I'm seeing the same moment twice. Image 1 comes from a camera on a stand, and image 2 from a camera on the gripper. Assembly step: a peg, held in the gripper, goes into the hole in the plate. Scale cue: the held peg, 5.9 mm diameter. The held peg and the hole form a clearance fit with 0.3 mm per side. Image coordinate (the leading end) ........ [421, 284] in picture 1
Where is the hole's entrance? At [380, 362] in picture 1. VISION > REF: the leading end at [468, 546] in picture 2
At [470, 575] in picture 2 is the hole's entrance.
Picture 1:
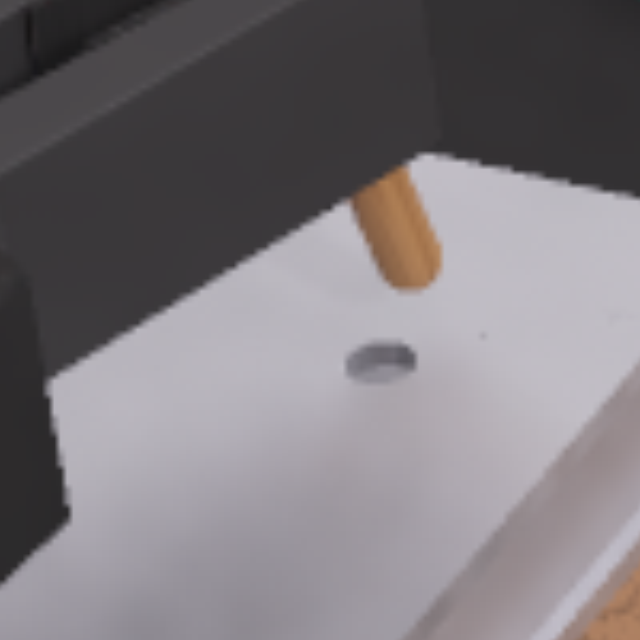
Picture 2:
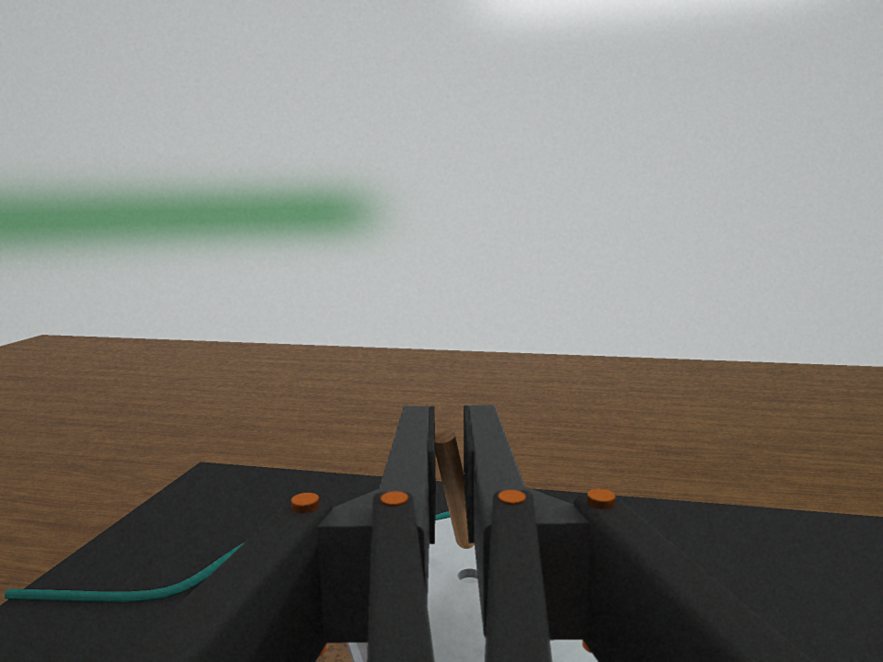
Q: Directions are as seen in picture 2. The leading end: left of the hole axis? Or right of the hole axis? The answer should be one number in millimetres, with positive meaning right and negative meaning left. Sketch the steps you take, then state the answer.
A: Leading end at [468, 546], hole at [470, 575]
Gap along the axis ≈ 5.2 mm
Pushed straight in, it lands at [468, 563]
Its miss has a component of 1.7 px left
Scale that way ≈ 3.75 px/mm
Offset = 1.7 / 3.75 = 0.5 mm
Answer: -0.5
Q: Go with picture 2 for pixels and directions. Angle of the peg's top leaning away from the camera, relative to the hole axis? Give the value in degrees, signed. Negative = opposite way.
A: -10
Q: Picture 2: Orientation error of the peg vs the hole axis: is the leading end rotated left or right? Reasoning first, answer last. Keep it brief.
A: Leading end at [468, 546]
30 mm back along its center line: [447, 452]
If it were straight, that would be at [467, 441]
The difference has a component of 20.3 px left
At about 3.9 px/mm, that's 20.3 / 3.9 = 5.2 mm
Its top leans asin(5.2 / 30) = 10° that way, so its leading end points right
Answer: right
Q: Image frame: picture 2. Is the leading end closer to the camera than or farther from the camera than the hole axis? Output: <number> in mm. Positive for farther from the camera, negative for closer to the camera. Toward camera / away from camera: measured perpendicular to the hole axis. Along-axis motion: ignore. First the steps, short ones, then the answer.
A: Picture 2: leading end at [468, 546], hole at [470, 575]
Picture 1: leading end at [421, 284], hole at [380, 362]
Let g be the gap along the axis, d the offset away from picture 2's camera, and s the offset to the right in picture 2
s ≈ -0.4 mm
In picture 2 it looks 7.5 mm out along the axis: 0.84 g + 0.54 d = 7.5
In picture 1 it looks 4.5 mm across the axis (right is positive): 0.84 d + 0.55 s = 4.5
Solving: g = 5.3 mm, d = 5.6 mm
Answer: 5.6
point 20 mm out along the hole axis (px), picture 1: [353, 174]
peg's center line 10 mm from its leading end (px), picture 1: [381, 194]
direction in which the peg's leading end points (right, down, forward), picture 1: [0.31, 0.77, 0.55]
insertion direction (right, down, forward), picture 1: [0.08, 0.80, 0.59]
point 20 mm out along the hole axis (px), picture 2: [469, 505]
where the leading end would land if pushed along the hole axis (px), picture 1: [427, 333]
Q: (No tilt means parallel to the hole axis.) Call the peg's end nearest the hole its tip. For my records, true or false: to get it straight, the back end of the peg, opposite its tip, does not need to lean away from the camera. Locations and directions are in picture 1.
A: True
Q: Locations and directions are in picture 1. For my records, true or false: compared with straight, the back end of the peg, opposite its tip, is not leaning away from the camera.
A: False
